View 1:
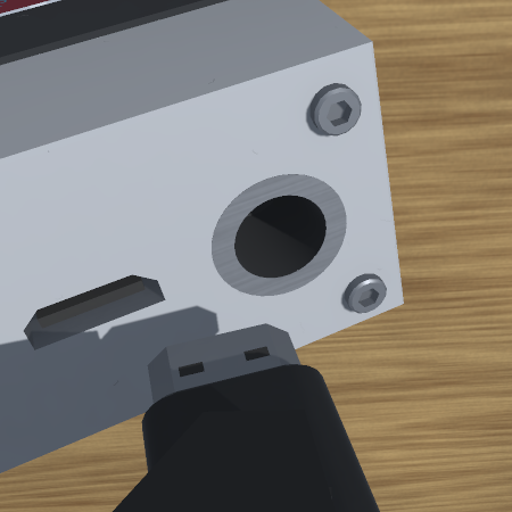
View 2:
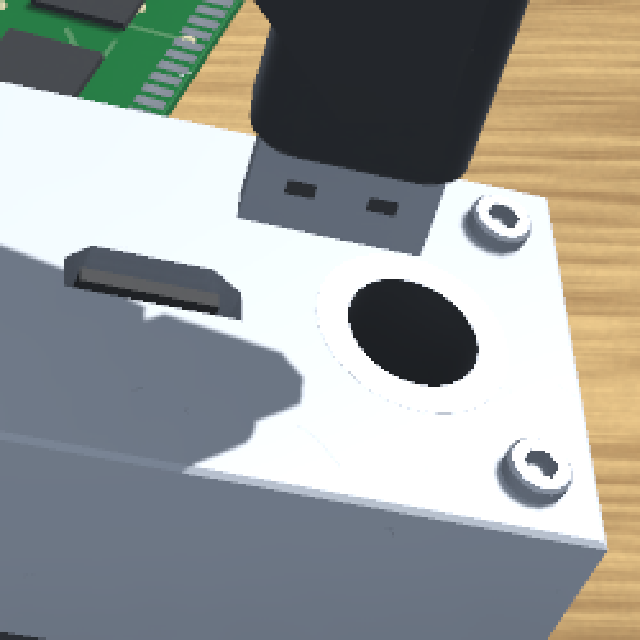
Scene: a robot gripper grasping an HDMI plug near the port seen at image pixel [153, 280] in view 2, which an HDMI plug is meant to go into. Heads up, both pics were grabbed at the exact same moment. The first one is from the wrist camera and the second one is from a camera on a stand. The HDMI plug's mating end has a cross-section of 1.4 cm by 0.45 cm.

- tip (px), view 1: (219, 350)
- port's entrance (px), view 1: (93, 308)
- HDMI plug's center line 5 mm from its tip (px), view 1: (228, 383)
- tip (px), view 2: (329, 219)
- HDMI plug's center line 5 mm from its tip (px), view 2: (345, 170)
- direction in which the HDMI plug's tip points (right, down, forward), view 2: [-0.20, 0.76, 0.62]
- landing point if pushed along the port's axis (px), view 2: (279, 319)
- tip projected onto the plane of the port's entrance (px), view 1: (189, 283)
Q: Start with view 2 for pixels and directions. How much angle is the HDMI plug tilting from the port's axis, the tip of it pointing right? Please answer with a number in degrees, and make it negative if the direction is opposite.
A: +6
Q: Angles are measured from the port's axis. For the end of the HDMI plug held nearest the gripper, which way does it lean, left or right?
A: left
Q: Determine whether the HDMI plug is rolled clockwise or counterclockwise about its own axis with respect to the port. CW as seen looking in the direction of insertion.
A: clockwise
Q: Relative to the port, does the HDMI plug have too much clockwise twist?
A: Yes.
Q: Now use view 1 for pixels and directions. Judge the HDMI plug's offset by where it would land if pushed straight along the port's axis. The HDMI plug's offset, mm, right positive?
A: 10 mm
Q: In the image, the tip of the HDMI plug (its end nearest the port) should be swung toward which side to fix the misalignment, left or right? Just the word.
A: left
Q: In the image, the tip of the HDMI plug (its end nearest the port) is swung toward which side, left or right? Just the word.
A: right
